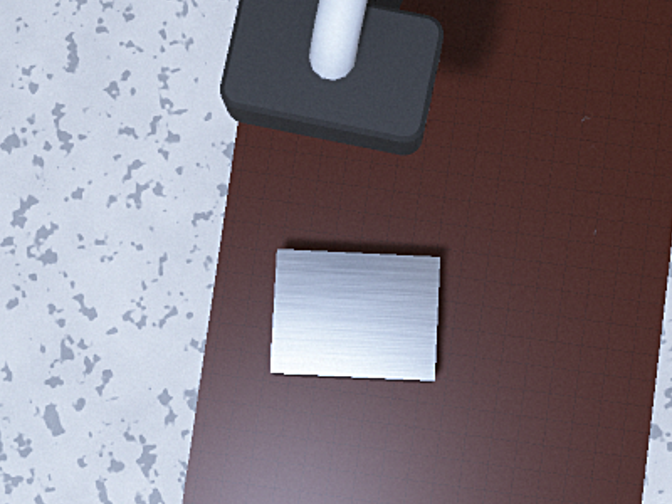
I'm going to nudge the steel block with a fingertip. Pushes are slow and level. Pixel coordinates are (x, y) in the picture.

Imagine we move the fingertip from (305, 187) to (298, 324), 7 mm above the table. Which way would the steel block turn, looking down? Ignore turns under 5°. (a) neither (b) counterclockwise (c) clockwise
b

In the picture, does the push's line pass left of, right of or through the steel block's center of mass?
Left of it

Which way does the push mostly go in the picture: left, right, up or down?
down
